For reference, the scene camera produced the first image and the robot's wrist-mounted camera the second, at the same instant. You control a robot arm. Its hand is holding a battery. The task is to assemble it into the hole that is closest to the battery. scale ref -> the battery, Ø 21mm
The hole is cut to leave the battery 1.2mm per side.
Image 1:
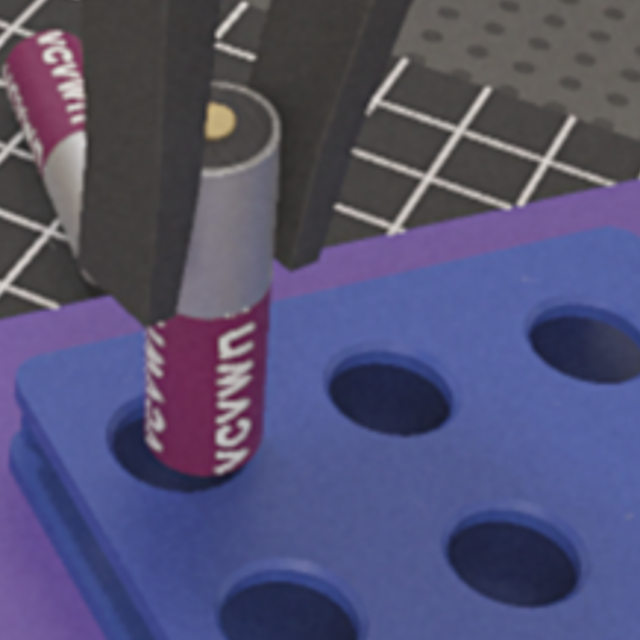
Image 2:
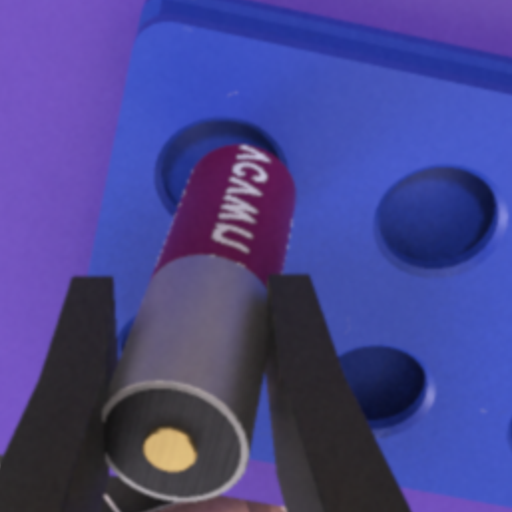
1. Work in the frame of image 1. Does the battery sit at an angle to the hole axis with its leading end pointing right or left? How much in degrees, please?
5.8° right
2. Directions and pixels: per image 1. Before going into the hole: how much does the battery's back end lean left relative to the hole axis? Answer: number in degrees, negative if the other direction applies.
5.8
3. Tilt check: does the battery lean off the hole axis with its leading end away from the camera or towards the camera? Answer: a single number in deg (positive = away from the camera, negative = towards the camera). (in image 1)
5.9
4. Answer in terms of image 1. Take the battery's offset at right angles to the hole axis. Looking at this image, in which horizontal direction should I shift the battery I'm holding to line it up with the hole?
To the left.
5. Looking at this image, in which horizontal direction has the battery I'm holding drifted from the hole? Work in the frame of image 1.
To the right.
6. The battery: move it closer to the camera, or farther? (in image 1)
Closer
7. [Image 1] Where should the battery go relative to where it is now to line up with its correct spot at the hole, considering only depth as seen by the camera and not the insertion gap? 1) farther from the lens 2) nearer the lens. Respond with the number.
2
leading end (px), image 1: [204, 431]
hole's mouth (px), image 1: [178, 440]
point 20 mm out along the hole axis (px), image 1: [192, 356]
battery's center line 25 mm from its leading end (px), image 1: [206, 332]
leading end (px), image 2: [242, 192]
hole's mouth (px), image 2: [221, 178]
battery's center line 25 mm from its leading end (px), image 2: [222, 262]
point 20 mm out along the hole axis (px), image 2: [220, 231]
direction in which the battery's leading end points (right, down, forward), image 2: [0.18, -0.47, 0.87]
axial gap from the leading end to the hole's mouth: 2 mm
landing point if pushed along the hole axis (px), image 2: [242, 187]
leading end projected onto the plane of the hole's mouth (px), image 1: [202, 439]
